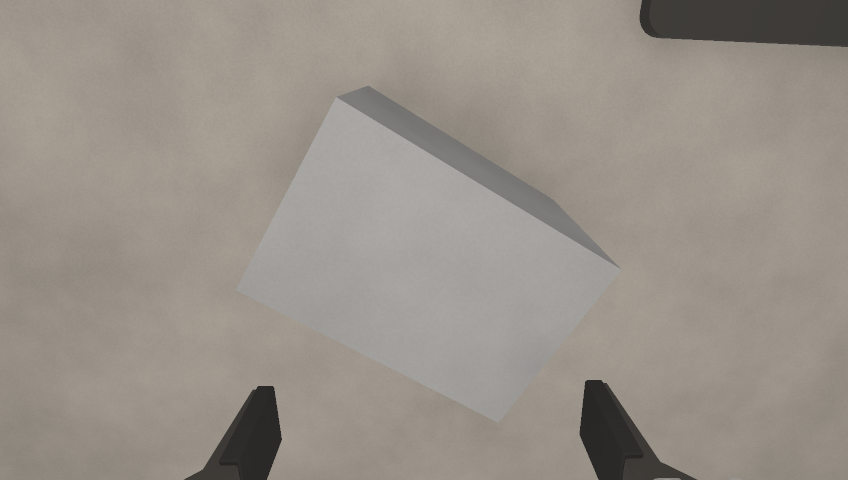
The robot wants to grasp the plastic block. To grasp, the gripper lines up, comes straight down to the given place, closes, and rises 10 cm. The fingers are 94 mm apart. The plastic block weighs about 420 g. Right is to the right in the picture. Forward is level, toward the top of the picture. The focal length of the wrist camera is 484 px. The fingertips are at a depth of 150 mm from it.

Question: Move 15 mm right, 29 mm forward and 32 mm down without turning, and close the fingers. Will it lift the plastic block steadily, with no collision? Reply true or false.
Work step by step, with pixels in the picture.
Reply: Open fingertips: [339, 284] and [606, 279]
Their height above the table: 52 mm
Way in: a finger hits the plastic block at [324, 334].
Answer: false
